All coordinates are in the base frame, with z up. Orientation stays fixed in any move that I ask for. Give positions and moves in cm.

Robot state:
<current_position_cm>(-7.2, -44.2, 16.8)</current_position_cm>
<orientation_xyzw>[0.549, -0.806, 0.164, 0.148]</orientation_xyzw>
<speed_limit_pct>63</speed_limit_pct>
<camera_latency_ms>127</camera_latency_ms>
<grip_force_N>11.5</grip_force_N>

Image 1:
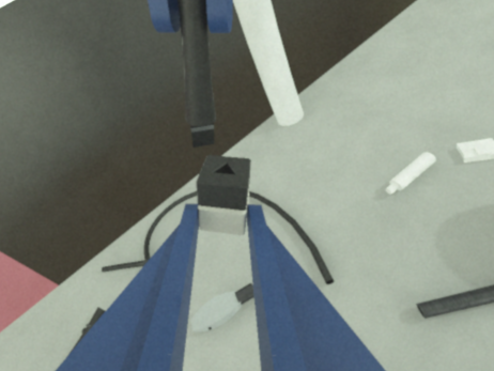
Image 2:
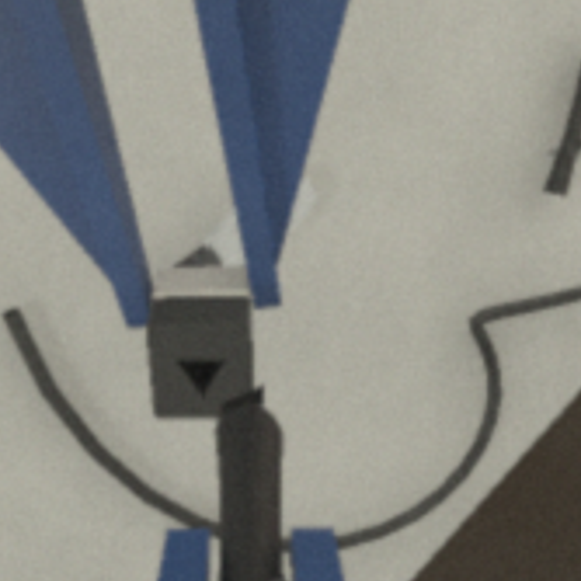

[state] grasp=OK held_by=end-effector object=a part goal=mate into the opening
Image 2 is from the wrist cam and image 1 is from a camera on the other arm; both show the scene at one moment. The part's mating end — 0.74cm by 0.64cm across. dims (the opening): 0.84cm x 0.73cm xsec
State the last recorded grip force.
11.5 N
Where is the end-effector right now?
(-7.2, -44.2, 16.8)
